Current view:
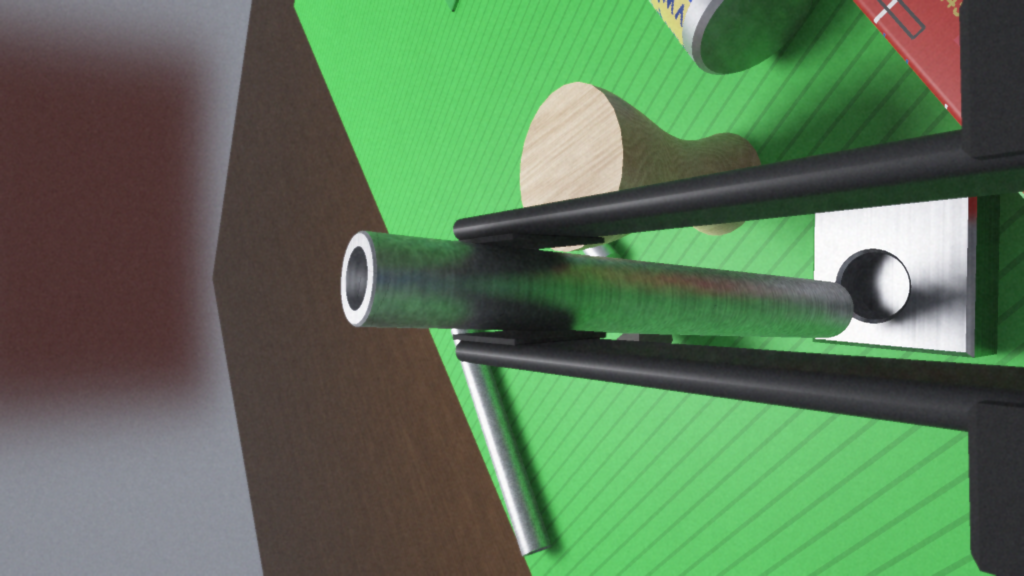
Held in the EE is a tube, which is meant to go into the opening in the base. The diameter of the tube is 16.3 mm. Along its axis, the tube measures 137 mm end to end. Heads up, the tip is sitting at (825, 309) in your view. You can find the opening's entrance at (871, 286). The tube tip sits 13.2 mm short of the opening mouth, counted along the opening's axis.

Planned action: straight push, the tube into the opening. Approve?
Not yet. Tilt the tube's back end 4.1° down in the image, pivoting on its tip. Shift the tube 6 mm up in the image and 6 mm closer to the camera. Then push it straight in.
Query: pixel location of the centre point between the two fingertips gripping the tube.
(497, 289)
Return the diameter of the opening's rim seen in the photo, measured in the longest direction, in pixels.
68 px
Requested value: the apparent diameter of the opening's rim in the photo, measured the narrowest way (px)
67 px
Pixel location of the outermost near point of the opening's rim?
(906, 284)
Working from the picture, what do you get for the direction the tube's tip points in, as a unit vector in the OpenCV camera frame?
[0.84, 0.06, 0.54]
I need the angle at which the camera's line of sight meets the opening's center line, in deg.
28.3°
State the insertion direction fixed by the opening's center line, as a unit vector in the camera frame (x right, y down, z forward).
[0.84, -0.02, 0.54]
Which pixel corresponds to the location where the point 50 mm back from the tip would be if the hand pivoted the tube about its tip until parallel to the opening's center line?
(705, 316)
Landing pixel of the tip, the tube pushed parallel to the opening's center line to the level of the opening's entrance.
(851, 308)
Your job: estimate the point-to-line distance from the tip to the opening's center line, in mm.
9 mm
